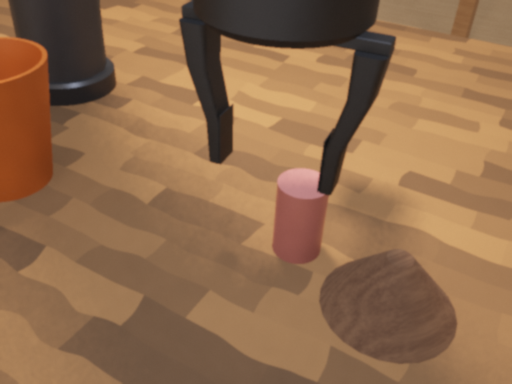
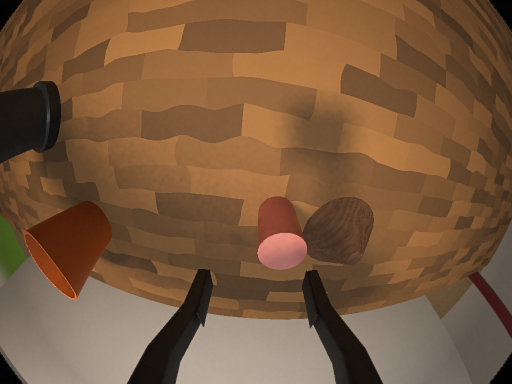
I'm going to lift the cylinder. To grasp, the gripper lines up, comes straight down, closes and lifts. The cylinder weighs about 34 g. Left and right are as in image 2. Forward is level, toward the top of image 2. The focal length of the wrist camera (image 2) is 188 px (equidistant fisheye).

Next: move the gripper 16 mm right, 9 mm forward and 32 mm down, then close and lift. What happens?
It's held firmly, and lifts cleanly.

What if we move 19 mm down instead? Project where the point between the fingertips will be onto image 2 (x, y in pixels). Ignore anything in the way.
(257, 259)

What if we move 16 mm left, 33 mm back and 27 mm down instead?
(238, 280)

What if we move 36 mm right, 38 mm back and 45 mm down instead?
(297, 268)

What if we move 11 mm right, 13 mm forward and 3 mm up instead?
(277, 269)

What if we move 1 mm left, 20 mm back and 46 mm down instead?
(257, 254)

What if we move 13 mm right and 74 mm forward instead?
(289, 157)

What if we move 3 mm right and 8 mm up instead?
(263, 290)

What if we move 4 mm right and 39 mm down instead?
(263, 241)
